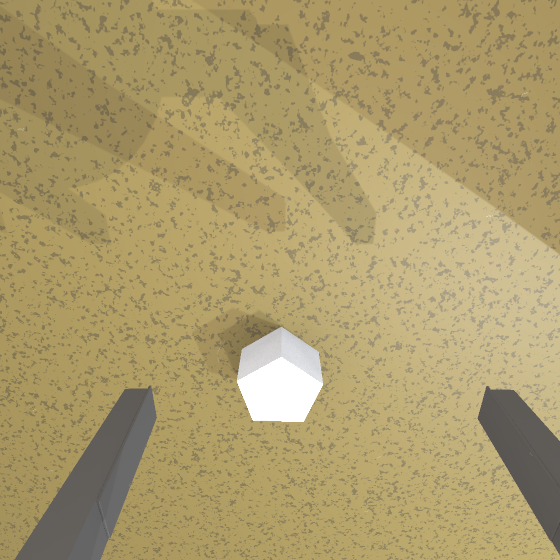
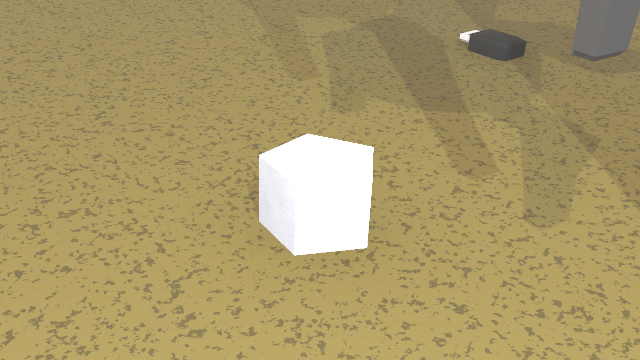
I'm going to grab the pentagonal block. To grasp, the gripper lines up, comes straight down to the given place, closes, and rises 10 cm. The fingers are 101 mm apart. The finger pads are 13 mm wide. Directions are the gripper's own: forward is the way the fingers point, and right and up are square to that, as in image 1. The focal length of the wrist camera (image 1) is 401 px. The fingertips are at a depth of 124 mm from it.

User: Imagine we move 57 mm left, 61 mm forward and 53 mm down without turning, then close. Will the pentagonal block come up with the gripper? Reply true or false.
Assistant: false
